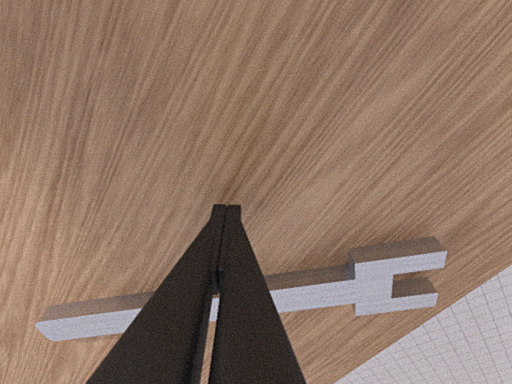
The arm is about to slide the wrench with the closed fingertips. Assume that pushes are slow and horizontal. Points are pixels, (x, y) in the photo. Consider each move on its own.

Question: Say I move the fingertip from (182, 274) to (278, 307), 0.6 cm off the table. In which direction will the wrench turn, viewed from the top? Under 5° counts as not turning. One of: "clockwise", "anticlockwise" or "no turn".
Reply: no turn

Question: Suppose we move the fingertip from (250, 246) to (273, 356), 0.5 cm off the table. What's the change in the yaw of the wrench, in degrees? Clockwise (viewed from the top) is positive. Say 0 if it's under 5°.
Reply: 29

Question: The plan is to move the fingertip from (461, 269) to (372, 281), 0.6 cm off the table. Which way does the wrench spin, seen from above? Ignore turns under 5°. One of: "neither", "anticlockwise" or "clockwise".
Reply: neither

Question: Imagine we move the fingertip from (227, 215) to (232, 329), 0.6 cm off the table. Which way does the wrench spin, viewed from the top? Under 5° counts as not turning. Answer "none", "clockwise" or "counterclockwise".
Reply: counterclockwise

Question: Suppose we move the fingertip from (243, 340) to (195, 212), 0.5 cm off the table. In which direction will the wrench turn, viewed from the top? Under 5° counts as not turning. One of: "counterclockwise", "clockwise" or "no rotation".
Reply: clockwise

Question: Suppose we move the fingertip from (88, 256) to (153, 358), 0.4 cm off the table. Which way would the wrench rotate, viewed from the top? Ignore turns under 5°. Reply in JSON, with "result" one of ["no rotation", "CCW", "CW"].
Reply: {"result": "CCW"}

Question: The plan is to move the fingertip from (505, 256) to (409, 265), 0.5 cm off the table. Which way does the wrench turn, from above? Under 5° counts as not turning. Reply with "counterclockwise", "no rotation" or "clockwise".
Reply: no rotation
